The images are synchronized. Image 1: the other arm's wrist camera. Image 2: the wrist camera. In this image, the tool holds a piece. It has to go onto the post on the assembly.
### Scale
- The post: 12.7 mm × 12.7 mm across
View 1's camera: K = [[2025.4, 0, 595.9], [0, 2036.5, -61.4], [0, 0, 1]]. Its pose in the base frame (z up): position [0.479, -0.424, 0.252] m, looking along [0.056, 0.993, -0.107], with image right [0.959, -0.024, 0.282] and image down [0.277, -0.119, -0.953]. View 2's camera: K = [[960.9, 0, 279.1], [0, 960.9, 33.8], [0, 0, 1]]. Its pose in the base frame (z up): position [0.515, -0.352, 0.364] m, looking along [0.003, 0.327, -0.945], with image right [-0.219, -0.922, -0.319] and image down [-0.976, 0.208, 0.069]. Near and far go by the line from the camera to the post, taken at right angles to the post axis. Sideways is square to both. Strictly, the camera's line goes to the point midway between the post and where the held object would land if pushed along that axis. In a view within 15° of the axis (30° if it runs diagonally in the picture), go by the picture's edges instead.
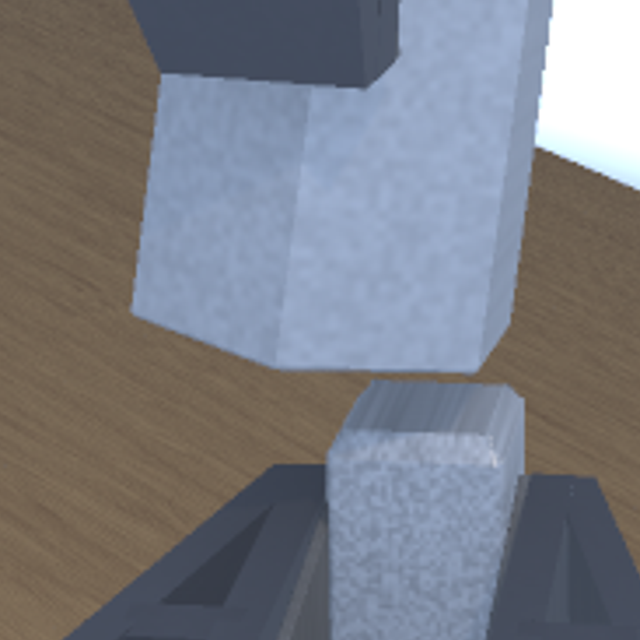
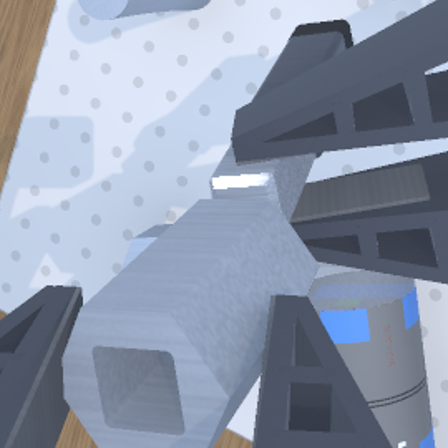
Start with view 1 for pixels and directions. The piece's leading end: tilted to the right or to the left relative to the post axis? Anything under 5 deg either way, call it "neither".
Left
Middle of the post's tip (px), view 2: (245, 210)
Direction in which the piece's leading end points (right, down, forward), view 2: [0.34, -0.22, 0.91]
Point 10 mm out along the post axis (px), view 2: (231, 238)

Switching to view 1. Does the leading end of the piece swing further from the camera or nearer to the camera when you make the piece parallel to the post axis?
Further
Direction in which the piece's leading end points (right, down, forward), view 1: [-0.14, 0.99, 0.05]
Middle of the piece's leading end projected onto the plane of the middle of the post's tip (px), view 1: (328, 403)
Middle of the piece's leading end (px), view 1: (327, 322)
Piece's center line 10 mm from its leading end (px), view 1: (345, 185)
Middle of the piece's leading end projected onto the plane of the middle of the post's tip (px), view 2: (254, 245)

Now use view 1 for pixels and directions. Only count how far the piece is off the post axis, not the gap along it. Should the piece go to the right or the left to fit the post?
It should go to the right.

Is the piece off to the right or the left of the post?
It's off to the left.
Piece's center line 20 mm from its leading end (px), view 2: (199, 317)
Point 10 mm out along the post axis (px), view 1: (428, 273)
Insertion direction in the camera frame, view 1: [-0.01, 0.99, 0.15]
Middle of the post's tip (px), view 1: (429, 406)

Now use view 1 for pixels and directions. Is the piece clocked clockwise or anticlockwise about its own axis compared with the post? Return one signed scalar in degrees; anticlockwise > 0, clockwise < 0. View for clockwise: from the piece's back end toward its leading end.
-2
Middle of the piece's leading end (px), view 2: (245, 263)

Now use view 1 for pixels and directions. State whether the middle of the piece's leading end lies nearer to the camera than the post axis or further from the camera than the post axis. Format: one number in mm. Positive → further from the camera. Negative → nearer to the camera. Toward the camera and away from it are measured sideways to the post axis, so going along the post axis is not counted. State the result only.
1
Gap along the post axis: 6 mm

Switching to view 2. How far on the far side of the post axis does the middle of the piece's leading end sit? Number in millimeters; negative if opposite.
6

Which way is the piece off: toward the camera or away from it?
Away from the camera, 6 mm.
